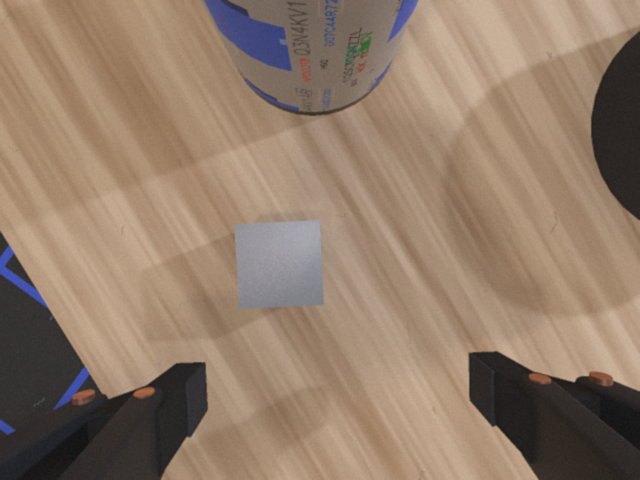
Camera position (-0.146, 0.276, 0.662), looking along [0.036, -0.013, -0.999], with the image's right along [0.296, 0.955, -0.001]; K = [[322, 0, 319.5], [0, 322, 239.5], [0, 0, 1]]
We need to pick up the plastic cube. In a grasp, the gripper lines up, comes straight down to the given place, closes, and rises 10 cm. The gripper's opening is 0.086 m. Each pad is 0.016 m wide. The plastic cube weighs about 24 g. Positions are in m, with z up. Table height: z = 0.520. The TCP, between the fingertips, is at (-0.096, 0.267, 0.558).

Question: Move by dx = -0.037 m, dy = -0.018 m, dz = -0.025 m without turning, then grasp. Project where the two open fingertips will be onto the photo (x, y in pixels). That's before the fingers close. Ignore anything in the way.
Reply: (158, 281) and (370, 273)

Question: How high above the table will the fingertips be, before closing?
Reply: 0.013 m

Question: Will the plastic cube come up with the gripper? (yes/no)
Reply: yes
